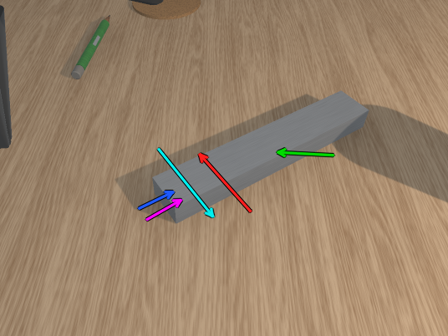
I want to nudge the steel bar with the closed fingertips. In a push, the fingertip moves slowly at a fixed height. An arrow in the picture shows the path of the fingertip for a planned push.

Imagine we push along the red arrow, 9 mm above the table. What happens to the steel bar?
It slides, and turns clockwise by about 25° (seen from above).
